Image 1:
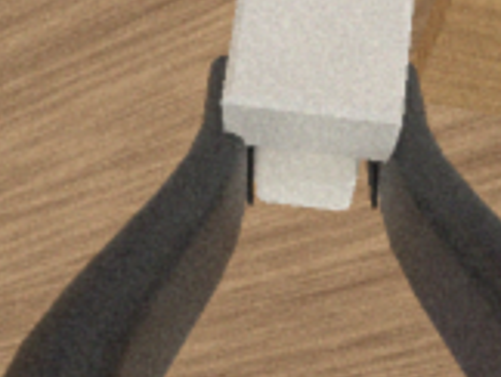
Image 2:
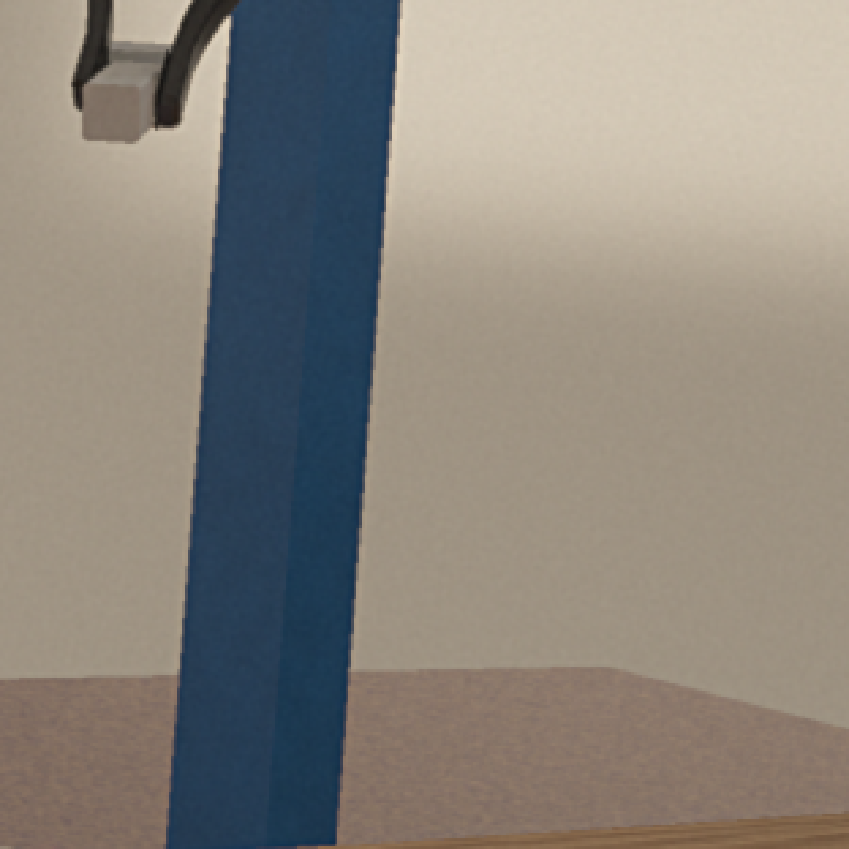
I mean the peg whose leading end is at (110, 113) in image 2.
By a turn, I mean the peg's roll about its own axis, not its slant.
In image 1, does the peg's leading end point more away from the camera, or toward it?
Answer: away
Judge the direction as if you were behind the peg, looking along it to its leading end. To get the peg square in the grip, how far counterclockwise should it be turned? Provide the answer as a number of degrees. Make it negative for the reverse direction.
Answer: 6
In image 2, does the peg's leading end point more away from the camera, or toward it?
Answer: toward
